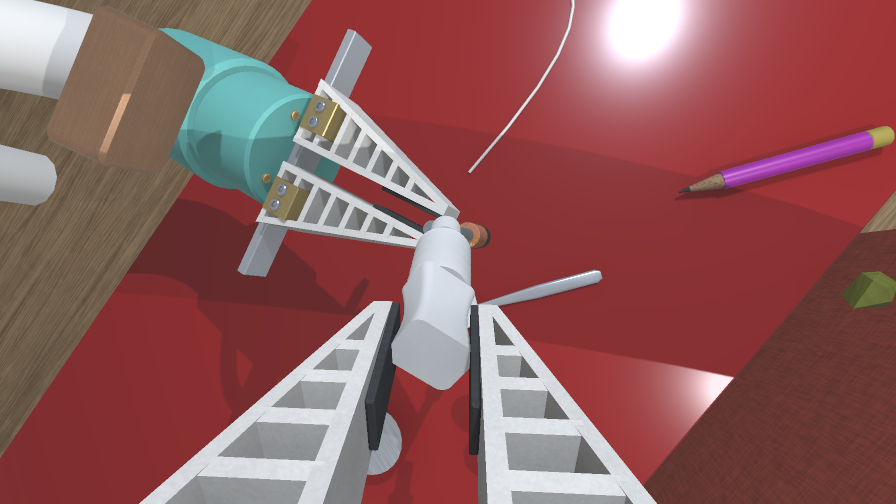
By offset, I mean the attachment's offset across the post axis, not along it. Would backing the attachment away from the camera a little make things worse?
No

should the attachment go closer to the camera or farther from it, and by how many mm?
farther from the camera, 6.6 mm

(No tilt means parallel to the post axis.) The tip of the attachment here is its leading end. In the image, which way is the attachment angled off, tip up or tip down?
Tip up

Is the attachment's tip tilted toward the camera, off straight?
No.
